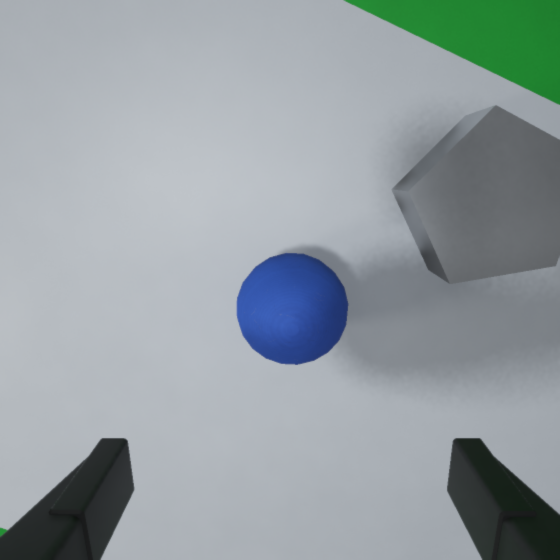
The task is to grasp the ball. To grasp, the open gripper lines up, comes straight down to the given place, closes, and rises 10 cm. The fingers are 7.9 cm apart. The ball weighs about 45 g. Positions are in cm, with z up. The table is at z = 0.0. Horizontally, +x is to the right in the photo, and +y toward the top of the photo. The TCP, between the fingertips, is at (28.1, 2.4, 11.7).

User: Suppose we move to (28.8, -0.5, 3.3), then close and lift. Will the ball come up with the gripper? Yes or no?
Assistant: No

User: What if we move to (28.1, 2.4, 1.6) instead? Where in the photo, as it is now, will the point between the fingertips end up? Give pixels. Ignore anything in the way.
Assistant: (287, 318)
